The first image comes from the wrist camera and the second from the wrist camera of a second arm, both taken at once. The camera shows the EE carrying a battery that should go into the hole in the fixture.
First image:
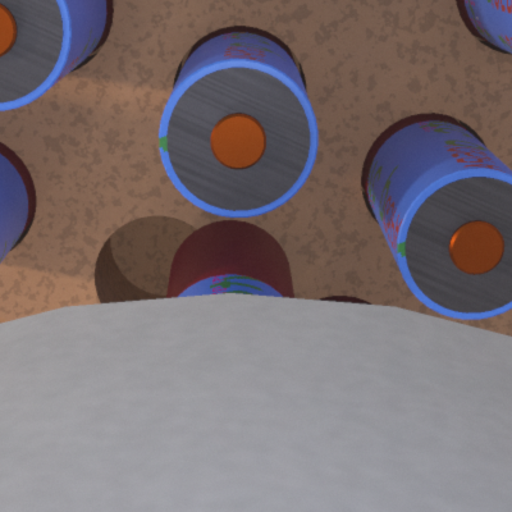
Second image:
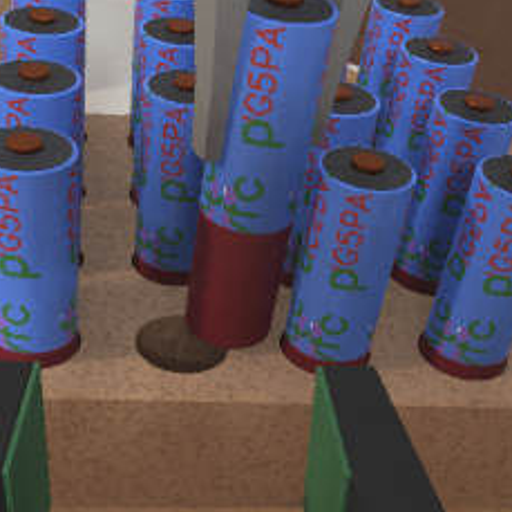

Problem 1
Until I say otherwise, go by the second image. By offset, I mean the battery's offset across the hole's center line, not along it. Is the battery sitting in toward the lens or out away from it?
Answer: out
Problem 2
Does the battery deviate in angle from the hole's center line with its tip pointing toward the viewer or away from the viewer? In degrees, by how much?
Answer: Away, 1°
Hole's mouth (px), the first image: (158, 278)
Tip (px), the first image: (230, 278)
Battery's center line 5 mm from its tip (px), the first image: (230, 288)
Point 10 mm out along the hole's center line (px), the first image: (153, 296)
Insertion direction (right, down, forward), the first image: [0.01, -0.31, 0.95]
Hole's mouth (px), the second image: (182, 343)
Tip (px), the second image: (227, 322)
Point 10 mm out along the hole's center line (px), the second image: (186, 303)
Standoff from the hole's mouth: 2 mm
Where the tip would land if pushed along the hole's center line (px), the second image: (226, 330)
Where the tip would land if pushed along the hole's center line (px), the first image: (230, 274)
